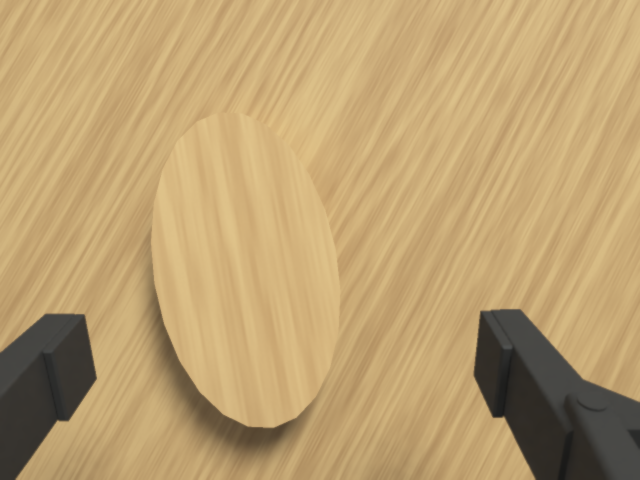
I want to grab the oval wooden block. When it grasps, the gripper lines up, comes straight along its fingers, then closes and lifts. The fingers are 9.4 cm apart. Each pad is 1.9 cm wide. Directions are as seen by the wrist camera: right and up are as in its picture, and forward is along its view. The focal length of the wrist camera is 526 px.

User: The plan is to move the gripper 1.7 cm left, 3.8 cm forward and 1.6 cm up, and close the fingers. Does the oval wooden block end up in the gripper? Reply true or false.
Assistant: true

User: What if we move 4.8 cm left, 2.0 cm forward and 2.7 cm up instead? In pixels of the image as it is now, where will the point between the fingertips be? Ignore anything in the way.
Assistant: (118, 236)

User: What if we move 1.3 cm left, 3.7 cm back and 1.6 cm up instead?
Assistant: (195, 296)

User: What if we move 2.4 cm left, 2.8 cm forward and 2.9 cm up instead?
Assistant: (208, 227)

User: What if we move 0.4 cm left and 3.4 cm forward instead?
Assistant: (278, 323)

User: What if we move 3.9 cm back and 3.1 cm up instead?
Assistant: (267, 209)
